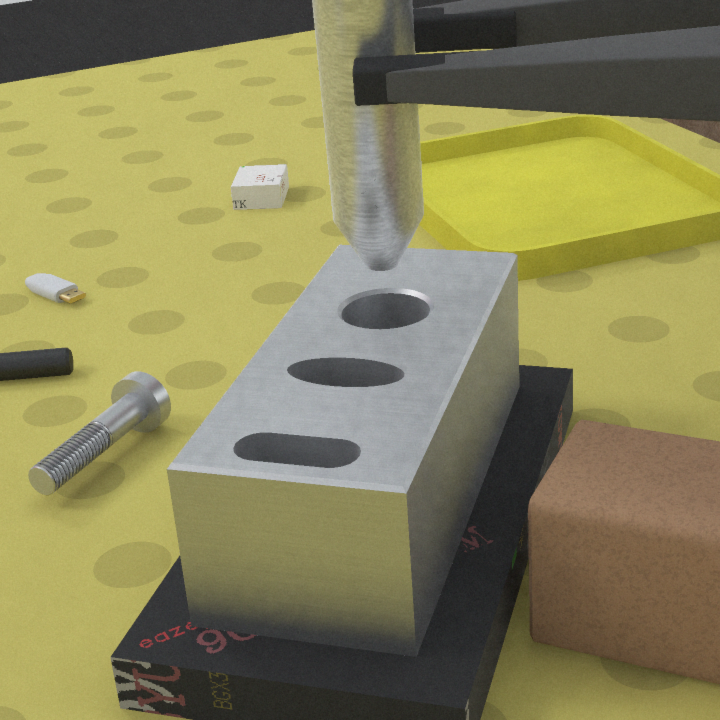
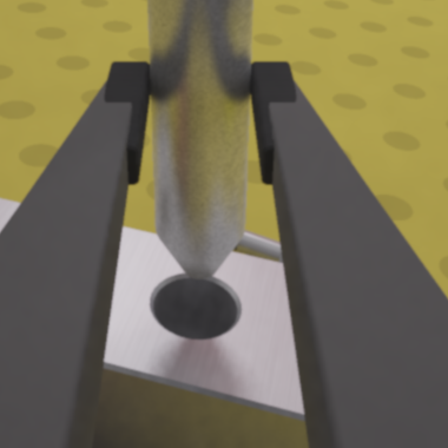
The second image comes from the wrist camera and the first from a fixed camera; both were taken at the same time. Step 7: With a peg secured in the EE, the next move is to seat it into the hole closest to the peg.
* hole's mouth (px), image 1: [385, 307]
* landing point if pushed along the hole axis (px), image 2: [195, 304]
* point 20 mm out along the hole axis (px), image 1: [380, 238]
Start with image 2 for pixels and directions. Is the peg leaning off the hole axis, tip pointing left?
no
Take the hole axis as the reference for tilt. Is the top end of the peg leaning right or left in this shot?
Left.
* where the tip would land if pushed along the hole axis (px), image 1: [385, 307]
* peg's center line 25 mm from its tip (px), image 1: [375, 175]
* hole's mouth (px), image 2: [195, 304]
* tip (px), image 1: [382, 262]
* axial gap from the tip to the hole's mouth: 13.2 mm
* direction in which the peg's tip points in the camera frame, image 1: [0.07, 0.84, 0.54]
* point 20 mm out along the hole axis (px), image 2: [202, 248]
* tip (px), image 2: [200, 267]
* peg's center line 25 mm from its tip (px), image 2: [200, 191]
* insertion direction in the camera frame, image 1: [0.07, 0.89, 0.46]
